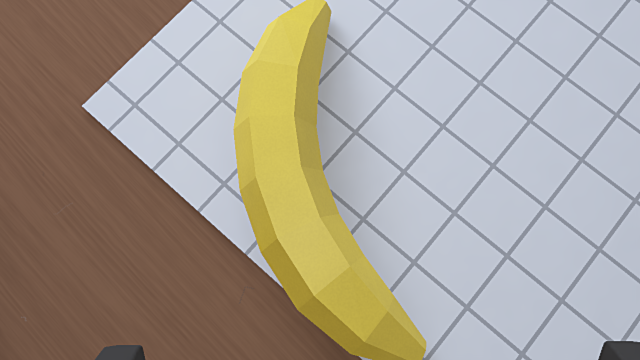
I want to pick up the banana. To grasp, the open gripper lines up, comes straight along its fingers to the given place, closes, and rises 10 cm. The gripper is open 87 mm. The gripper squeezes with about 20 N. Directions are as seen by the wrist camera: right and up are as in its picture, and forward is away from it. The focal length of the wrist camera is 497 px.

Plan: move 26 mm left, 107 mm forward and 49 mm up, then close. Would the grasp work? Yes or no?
Yes
